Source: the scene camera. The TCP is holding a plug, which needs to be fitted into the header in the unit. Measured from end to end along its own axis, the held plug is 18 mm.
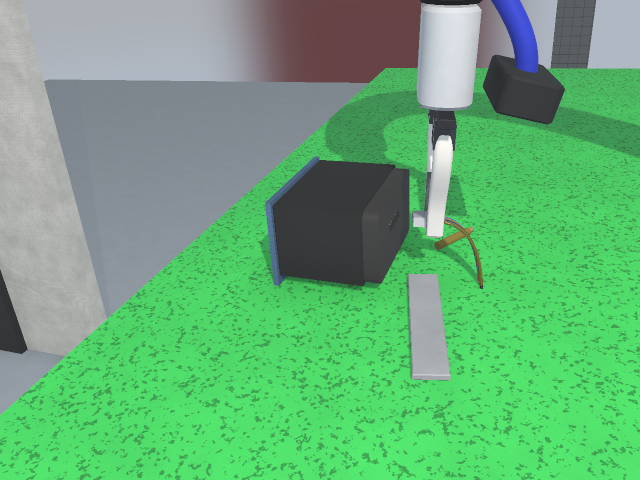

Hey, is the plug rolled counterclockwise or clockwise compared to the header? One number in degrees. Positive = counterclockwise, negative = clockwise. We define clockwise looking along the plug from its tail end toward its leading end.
-15
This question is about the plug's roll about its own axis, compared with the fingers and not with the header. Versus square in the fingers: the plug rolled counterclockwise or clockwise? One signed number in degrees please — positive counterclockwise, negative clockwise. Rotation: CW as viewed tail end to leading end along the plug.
-15
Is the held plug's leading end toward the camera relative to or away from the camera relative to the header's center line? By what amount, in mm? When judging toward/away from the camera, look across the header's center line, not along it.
Hard to tell from this view: probably between 5 mm toward and 9 mm away. I'd look again from closer, or from another side.
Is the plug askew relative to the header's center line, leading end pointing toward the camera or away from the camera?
toward
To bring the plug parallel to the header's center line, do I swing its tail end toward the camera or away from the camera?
toward
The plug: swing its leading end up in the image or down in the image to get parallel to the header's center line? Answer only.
up
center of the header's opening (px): (394, 220)
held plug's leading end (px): (412, 218)
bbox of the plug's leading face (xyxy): [411, 210, 413, 226]
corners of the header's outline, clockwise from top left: (399, 208), (399, 216), (389, 233), (389, 224)
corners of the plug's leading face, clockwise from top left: (412, 210), (413, 217), (413, 226), (411, 219)
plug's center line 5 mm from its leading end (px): (419, 218)
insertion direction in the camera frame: [-0.94, -0.10, 0.34]
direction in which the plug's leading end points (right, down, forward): [-0.99, -0.04, 0.11]
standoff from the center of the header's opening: 13 mm
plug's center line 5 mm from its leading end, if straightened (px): (419, 219)
